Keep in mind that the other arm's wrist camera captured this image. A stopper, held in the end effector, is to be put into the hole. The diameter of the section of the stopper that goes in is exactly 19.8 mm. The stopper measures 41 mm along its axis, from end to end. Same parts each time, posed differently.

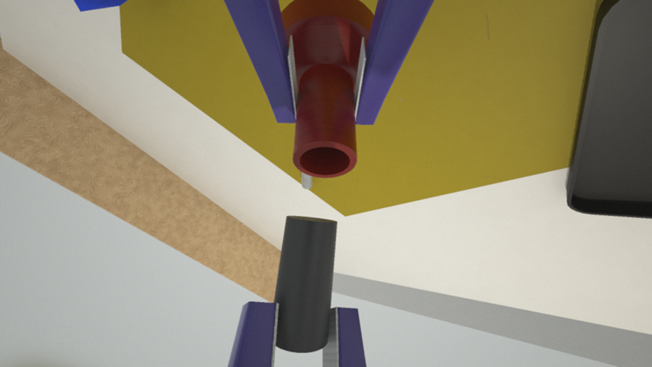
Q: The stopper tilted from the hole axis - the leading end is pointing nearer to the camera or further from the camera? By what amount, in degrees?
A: 26 degrees nearer
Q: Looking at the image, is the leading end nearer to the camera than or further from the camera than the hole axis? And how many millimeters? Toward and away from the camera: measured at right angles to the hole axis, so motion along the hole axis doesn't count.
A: 1.8 mm further
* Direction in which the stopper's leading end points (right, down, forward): [0.11, -0.99, 0.06]

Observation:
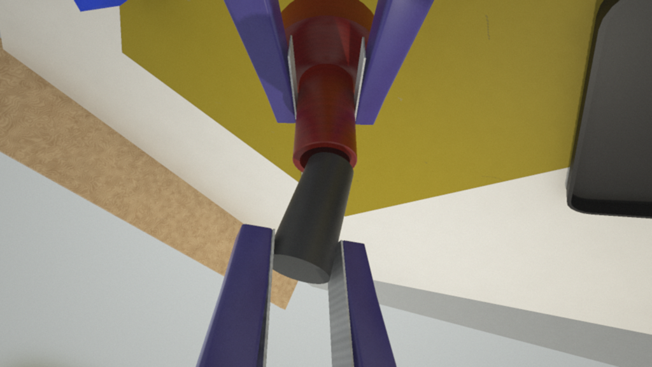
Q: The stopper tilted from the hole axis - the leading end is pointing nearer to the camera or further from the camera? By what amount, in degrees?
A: 7 degrees further
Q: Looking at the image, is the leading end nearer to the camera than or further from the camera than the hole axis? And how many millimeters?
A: 0.0 mm
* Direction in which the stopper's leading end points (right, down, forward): [0.26, -0.78, 0.58]

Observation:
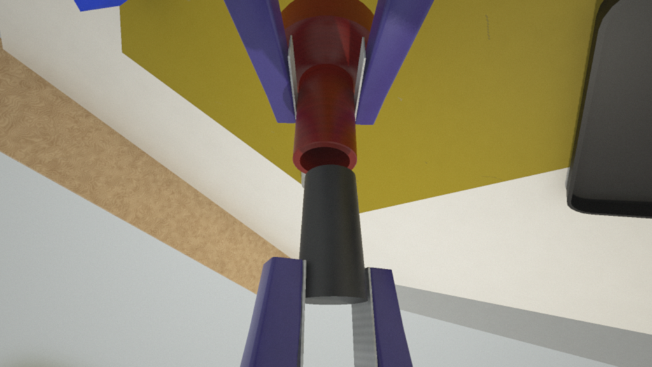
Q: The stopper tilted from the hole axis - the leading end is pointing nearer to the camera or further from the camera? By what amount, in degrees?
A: 1 degree nearer
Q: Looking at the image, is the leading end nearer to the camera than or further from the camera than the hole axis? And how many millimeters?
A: 4.7 mm nearer
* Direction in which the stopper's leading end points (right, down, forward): [0.00, -0.88, 0.48]

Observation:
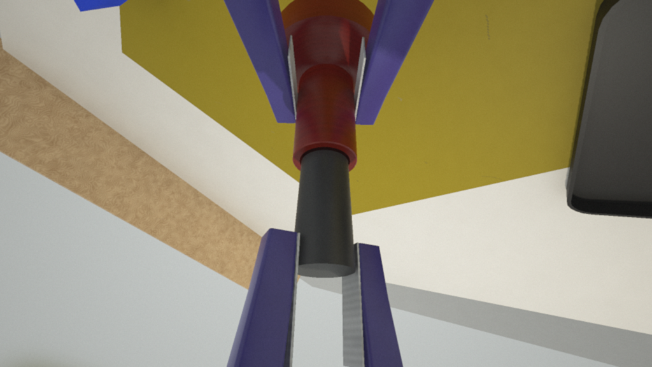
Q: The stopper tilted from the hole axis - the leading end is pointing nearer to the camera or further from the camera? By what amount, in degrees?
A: 0 degrees
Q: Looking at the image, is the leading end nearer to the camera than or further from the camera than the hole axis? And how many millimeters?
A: 0.0 mm
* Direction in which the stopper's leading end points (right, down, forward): [0.01, -0.87, 0.49]

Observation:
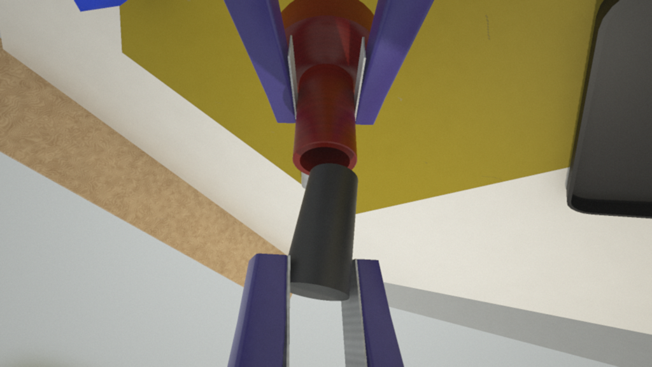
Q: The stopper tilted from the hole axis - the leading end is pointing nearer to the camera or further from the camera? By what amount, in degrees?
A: 3 degrees further
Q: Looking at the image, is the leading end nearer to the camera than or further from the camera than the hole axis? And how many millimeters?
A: 1.5 mm nearer
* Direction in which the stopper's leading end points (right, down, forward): [0.15, -0.83, 0.53]

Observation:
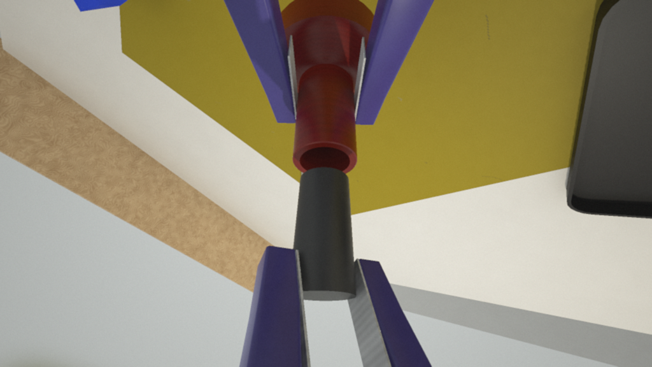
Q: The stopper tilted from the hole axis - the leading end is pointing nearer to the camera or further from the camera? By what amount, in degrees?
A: 0 degrees
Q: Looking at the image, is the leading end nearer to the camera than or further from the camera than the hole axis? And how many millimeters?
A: 0.0 mm
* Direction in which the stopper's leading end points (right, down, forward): [0.01, -0.87, 0.50]

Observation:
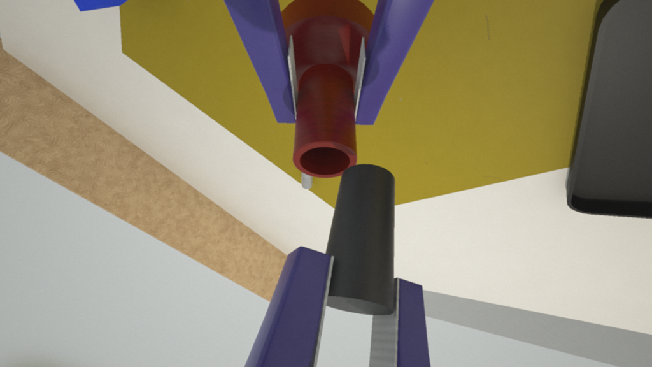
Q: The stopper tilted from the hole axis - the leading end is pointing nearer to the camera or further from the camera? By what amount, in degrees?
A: 4 degrees further
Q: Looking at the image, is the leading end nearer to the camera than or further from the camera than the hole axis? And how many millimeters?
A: 7.1 mm nearer
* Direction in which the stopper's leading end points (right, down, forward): [0.17, -0.83, 0.53]

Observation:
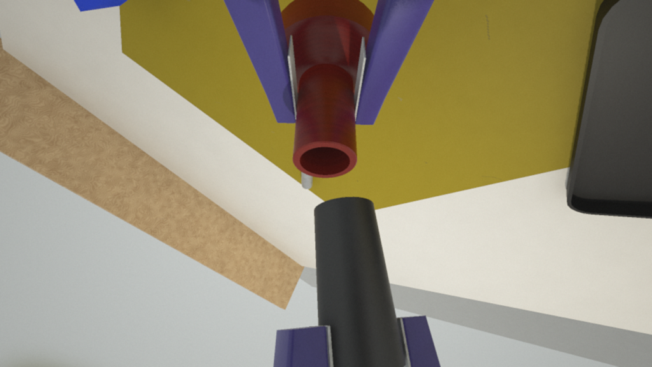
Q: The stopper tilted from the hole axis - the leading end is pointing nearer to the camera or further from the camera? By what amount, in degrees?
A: 4 degrees nearer
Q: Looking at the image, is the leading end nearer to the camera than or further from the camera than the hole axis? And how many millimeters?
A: 13.3 mm nearer
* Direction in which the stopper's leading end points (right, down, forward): [-0.08, -0.90, 0.43]
